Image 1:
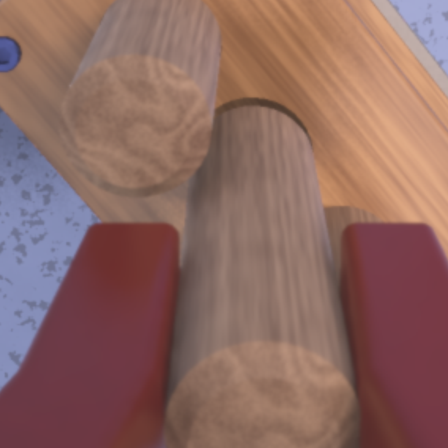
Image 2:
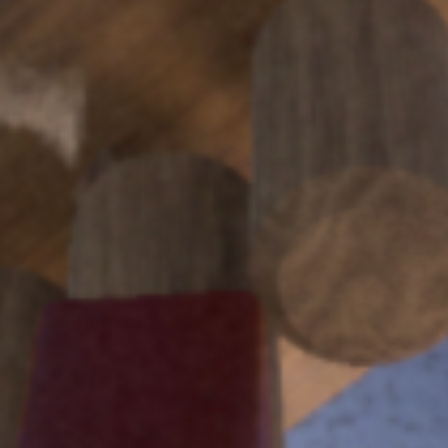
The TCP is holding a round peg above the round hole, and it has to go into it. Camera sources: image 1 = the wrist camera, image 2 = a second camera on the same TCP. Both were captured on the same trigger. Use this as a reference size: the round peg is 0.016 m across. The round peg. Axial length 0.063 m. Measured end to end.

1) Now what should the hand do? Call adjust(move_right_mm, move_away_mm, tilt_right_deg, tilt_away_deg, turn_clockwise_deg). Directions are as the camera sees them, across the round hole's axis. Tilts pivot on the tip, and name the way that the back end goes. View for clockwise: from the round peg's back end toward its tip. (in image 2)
adjust(0.0, 0.0, -2, -1, 0)
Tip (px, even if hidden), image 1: (252, 158)
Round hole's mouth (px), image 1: (252, 154)
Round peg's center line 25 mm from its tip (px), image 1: (255, 240)
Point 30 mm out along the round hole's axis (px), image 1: (250, 262)
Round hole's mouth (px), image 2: (173, 214)
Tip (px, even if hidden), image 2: (172, 224)
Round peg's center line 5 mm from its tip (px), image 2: (172, 257)
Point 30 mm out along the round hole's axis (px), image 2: (158, 429)
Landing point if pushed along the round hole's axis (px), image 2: (173, 215)
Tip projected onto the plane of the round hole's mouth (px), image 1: (252, 154)
